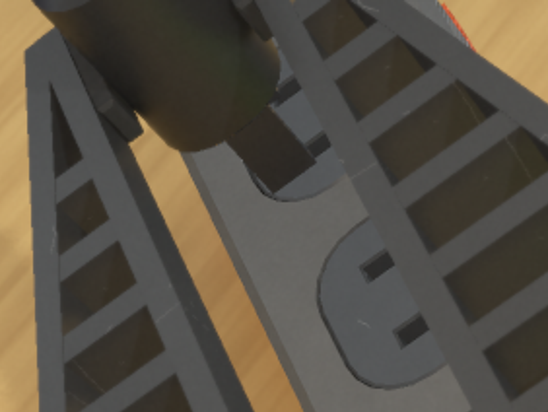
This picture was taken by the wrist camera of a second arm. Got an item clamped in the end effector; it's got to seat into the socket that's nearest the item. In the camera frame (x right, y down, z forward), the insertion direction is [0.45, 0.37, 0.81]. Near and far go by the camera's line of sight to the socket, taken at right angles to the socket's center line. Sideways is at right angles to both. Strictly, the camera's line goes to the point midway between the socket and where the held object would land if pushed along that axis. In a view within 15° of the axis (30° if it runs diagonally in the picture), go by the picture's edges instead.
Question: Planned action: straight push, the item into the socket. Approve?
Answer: Yes. It's lined up and straight, so guide it straight in.
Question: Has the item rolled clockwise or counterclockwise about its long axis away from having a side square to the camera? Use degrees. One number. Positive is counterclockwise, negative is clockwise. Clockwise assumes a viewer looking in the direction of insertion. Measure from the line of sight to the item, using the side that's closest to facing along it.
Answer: -10
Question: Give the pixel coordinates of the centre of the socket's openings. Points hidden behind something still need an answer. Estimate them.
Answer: (405, 289)
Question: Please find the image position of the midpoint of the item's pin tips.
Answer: (277, 142)
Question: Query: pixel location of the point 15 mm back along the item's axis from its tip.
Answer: (210, 66)
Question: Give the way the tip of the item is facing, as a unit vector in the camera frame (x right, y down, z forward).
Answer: [0.45, 0.37, 0.81]
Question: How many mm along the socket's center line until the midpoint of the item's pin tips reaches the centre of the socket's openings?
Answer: 33.3 mm
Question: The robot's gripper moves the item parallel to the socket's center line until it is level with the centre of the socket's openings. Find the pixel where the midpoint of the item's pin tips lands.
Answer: (406, 289)
